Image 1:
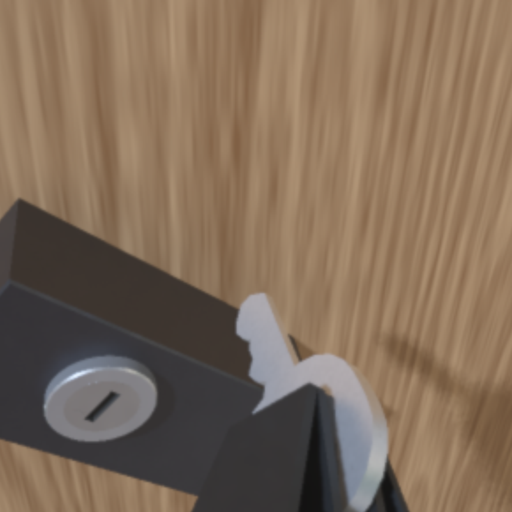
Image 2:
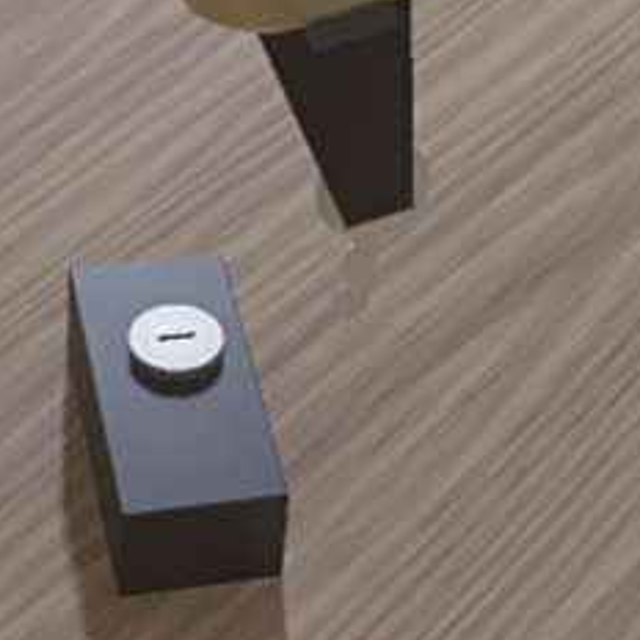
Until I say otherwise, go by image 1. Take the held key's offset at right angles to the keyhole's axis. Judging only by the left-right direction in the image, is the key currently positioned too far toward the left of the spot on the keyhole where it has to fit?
No
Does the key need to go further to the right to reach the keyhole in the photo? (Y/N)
N
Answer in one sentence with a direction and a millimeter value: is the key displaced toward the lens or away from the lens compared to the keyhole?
It is displaced 25 mm toward the lens.
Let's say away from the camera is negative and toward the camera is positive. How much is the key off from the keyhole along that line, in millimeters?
+25 mm
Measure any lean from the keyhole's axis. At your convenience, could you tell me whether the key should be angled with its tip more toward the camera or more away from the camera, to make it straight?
Toward
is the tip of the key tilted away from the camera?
yes
